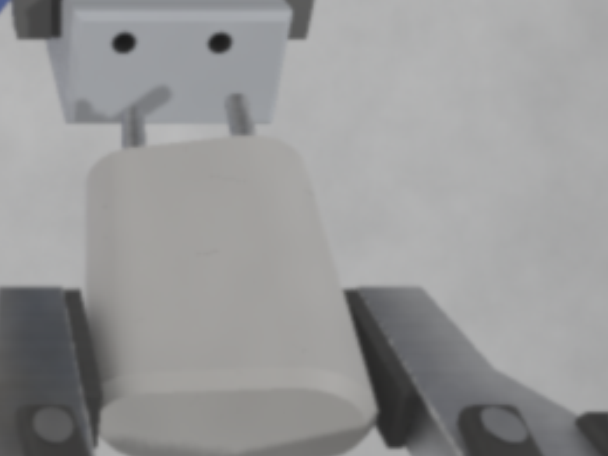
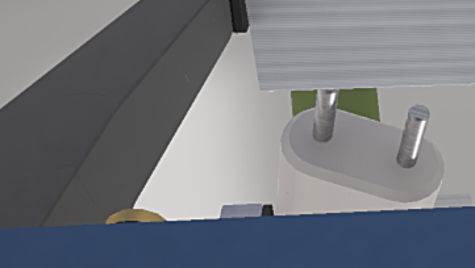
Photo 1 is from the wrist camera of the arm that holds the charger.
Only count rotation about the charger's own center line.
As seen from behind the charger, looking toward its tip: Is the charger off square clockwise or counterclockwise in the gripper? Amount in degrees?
17 degrees counterclockwise
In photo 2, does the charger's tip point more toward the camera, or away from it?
toward
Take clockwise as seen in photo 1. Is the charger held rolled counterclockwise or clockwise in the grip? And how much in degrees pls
17 degrees counterclockwise
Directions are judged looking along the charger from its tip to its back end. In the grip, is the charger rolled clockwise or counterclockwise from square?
clockwise
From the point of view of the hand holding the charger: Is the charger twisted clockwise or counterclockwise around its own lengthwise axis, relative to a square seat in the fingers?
counterclockwise
